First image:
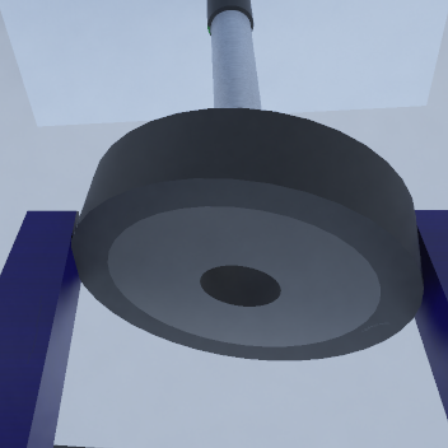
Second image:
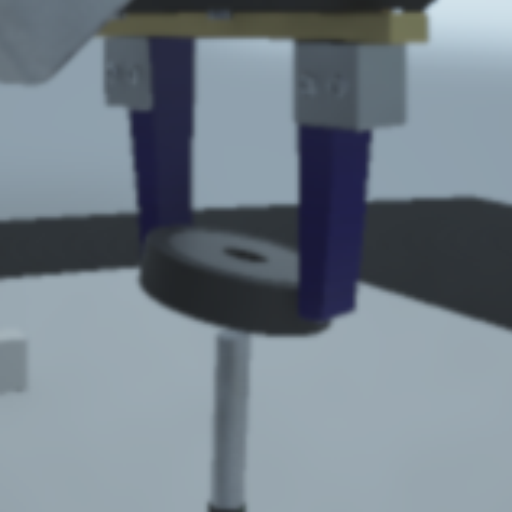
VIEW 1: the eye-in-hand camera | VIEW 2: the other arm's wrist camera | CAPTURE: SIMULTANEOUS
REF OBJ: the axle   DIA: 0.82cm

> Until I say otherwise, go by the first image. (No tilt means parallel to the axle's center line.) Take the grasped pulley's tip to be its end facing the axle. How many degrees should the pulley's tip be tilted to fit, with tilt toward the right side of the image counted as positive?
-9.8°
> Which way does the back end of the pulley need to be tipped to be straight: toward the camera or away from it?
The back end needs to be tipped toward the camera.
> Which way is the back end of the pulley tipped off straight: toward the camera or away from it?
The back end is tipped away from the camera.
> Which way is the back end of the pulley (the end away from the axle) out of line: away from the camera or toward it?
Away from the camera
